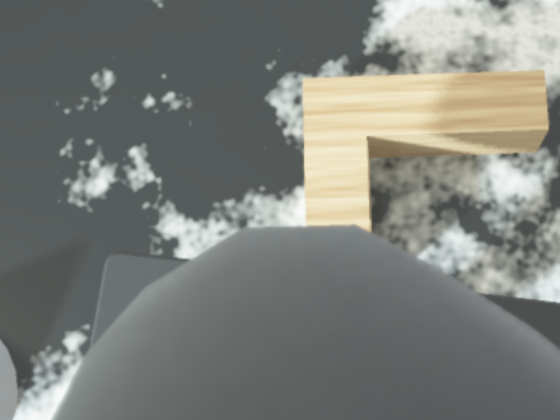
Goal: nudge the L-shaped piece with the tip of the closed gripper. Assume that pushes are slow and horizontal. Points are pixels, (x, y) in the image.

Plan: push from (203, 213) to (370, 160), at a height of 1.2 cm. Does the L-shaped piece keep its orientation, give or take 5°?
Yes.

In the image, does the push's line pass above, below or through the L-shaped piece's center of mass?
Through it

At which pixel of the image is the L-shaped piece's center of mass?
(392, 155)

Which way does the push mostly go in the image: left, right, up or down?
right
